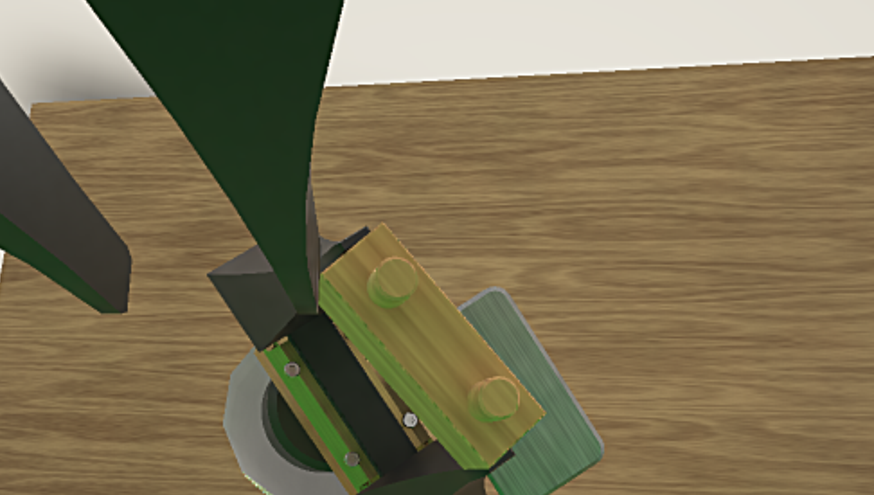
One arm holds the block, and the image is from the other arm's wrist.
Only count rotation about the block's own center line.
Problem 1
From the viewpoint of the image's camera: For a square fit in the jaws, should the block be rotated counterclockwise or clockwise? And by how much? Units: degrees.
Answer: Clockwise, 8°
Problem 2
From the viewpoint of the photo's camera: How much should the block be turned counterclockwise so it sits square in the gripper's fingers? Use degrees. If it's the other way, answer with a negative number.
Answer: -8
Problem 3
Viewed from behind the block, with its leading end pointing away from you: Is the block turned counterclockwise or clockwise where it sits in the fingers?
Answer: Clockwise
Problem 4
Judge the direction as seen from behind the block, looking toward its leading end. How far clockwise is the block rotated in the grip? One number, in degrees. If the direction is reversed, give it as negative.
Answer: +8
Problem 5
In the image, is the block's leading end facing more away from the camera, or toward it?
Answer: Toward
